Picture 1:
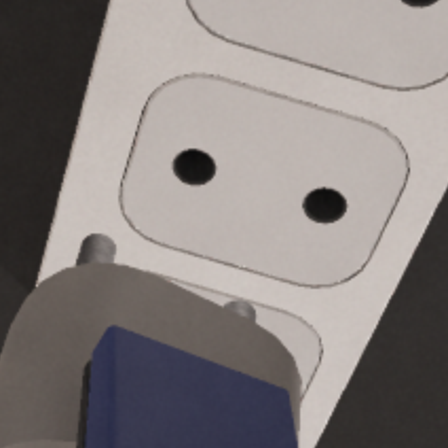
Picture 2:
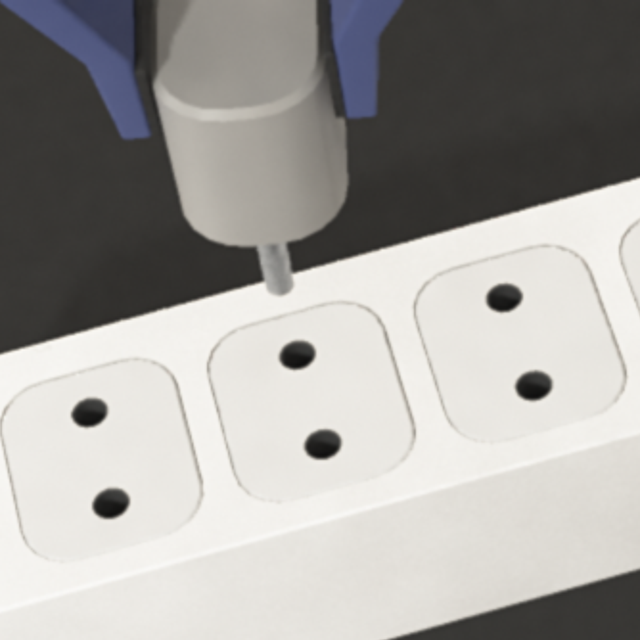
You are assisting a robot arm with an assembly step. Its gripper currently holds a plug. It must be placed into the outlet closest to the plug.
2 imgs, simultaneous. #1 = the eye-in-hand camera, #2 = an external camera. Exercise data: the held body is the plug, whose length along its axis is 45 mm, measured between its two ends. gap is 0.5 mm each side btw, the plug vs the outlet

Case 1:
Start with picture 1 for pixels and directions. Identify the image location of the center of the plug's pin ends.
(169, 279)
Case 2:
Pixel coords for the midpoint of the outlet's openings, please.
(259, 186)
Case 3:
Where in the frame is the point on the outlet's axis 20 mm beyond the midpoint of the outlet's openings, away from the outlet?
(248, 276)
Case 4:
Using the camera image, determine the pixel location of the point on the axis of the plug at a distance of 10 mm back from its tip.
(159, 330)
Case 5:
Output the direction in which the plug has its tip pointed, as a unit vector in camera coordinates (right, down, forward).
[0.15, -0.58, 0.80]
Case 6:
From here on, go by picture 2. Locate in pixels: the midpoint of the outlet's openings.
(310, 399)
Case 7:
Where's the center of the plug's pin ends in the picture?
(279, 240)
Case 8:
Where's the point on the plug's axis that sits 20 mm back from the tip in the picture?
(261, 151)
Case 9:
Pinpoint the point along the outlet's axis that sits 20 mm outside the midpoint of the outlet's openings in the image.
(288, 321)
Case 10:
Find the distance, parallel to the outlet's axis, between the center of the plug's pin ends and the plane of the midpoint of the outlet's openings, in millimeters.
27 mm
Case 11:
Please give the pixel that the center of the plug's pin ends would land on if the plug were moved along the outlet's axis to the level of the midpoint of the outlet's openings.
(308, 349)
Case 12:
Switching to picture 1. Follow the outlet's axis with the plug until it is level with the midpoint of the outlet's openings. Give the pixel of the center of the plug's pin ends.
(194, 154)
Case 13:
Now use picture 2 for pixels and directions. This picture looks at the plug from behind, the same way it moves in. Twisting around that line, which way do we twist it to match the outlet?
Counterclockwise.
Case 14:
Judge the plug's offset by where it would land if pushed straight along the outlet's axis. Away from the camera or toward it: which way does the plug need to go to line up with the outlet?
toward
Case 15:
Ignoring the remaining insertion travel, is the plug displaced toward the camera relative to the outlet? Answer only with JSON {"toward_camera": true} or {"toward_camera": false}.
{"toward_camera": false}
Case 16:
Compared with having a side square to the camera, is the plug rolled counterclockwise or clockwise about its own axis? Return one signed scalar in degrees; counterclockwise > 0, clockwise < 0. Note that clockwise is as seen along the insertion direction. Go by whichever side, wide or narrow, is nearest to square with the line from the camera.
-8
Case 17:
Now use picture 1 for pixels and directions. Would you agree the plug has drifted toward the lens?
Yes
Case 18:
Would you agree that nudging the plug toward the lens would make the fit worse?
Yes
